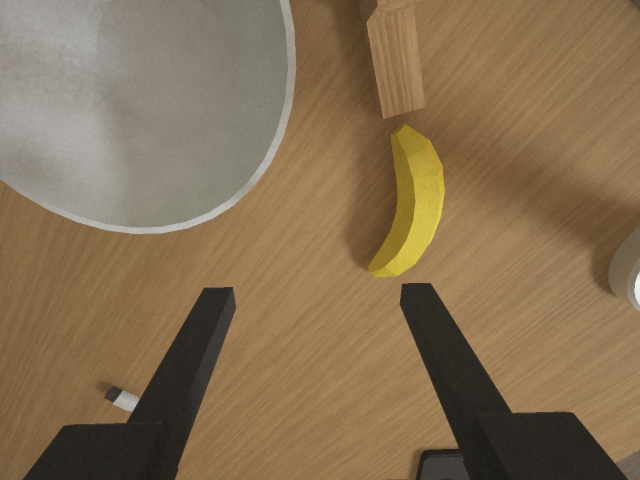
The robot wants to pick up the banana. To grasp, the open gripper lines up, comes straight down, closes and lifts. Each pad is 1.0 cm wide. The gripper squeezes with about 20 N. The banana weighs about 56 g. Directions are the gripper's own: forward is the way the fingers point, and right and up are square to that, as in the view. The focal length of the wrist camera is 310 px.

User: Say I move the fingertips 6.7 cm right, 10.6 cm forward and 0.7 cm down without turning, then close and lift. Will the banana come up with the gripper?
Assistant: Yes
